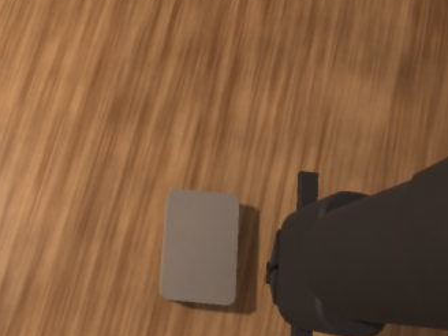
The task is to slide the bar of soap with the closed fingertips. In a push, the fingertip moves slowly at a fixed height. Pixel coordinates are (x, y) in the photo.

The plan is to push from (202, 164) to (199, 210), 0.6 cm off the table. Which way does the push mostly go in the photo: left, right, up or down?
down

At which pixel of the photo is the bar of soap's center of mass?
(198, 247)

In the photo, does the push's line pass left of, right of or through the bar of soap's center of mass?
Through it

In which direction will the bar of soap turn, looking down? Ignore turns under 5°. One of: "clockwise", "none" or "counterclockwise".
none
